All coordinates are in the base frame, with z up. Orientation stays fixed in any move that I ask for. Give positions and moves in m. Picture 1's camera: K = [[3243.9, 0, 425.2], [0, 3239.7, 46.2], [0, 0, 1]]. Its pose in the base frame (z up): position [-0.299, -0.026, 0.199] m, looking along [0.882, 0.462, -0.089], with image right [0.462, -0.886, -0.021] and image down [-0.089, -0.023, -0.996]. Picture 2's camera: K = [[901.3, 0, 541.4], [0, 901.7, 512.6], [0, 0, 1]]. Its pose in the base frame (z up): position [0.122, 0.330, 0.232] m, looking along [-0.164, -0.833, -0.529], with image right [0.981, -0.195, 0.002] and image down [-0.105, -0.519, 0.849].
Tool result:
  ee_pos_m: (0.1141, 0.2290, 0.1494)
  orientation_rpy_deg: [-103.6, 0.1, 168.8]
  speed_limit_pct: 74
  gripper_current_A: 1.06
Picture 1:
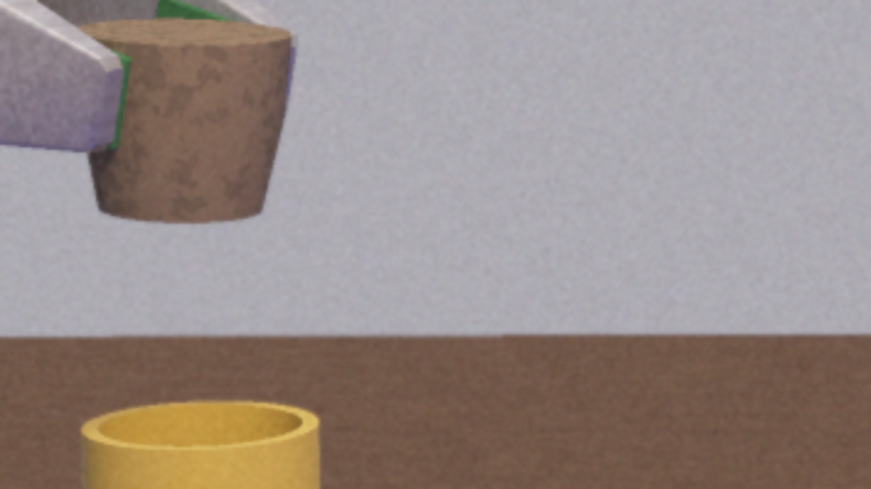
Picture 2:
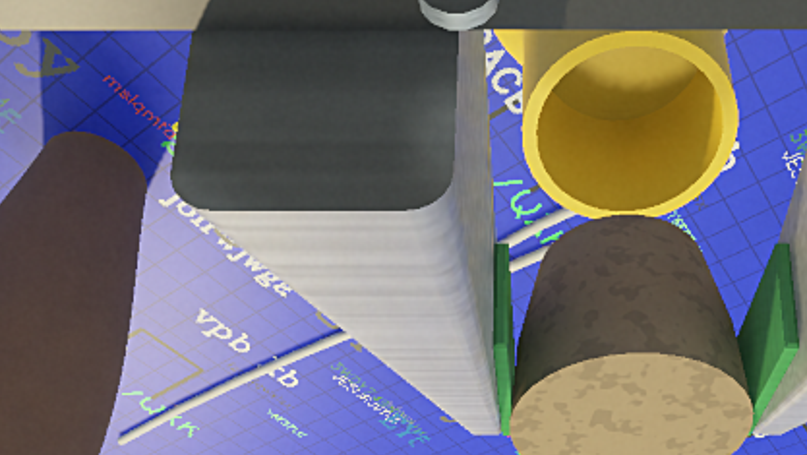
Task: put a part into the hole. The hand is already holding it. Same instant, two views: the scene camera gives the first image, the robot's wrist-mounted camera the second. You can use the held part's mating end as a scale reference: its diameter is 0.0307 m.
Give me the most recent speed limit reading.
74%

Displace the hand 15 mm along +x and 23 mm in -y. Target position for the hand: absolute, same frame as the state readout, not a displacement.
(0.1291, 0.2060, 0.1494)
